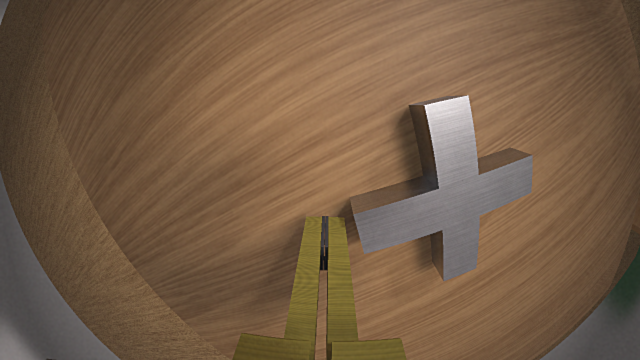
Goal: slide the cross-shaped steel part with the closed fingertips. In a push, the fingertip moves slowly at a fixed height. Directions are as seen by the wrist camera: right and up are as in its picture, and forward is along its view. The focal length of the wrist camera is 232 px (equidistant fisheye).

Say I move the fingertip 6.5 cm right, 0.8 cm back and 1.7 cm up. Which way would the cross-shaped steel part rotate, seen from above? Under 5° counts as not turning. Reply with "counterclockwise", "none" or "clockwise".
none

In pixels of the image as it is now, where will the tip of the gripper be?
[430, 198]

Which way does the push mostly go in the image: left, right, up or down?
right
